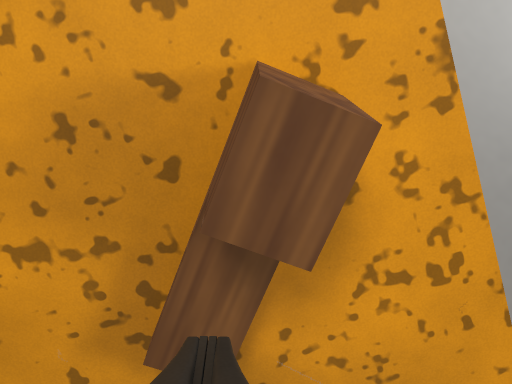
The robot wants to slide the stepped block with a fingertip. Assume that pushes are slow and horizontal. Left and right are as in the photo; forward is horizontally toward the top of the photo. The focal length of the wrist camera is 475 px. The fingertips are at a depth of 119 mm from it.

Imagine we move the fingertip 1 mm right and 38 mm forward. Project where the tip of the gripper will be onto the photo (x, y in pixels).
(209, 210)

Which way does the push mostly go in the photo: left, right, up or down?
up

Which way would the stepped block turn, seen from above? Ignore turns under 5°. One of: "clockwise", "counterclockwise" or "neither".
clockwise

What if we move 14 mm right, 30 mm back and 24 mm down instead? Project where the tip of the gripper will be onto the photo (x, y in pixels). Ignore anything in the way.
(261, 381)

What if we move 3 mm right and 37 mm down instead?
(228, 278)

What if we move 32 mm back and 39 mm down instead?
(221, 355)

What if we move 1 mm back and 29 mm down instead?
(216, 293)

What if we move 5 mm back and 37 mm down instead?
(218, 293)
